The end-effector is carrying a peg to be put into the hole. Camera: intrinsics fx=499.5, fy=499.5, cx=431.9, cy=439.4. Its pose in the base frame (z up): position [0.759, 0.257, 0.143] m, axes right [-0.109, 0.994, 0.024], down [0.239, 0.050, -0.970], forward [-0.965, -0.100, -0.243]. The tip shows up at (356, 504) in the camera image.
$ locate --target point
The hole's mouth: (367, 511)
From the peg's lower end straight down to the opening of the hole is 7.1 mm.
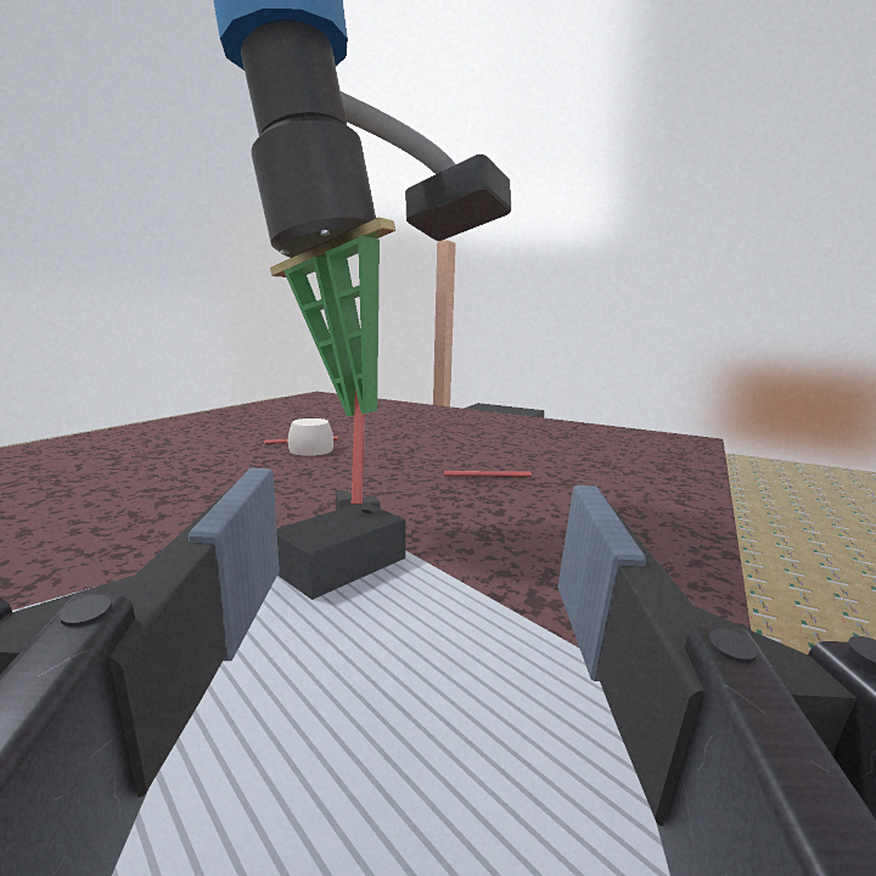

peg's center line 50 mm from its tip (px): (359, 421)
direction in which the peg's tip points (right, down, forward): [-0.01, 0.99, -0.16]
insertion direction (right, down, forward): [-0.02, 0.97, 0.24]
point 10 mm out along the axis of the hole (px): (367, 496)
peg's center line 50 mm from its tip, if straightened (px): (355, 421)
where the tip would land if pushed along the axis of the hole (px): (356, 515)
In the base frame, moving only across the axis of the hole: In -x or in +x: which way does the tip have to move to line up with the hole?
-x
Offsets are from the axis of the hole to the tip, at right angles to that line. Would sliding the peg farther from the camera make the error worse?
No
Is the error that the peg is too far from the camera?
No
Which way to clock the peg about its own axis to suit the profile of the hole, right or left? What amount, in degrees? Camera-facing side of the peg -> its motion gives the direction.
Can't tell exactly from this view: somewhere between 14° left and 28° right. I'd look again from closer, or from another side.
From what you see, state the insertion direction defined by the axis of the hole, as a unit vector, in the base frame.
[0.00, 0.00, -1.00]
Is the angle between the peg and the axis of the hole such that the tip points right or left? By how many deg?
left, 2°
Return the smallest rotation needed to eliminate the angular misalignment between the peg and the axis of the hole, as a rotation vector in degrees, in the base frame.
[-3, 23, 0]
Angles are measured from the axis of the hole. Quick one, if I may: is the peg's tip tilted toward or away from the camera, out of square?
Toward
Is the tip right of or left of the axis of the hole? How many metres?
left, 0.0064 m
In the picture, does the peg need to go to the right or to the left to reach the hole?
It needs to go to the right.
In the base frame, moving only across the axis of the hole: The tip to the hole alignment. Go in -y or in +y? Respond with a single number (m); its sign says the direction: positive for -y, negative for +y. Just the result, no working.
-0.0050
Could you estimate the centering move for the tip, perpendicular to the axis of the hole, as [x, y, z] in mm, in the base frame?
[-6.2, 5.0, 0.0]
